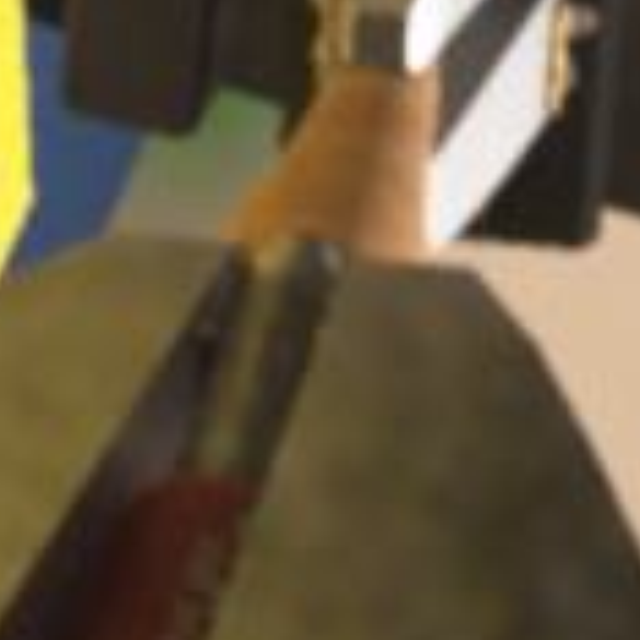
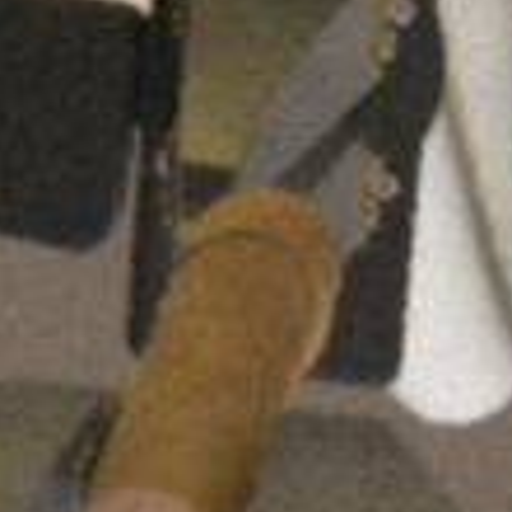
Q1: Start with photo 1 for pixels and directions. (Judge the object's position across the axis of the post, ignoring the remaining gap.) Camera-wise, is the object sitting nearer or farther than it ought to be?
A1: farther
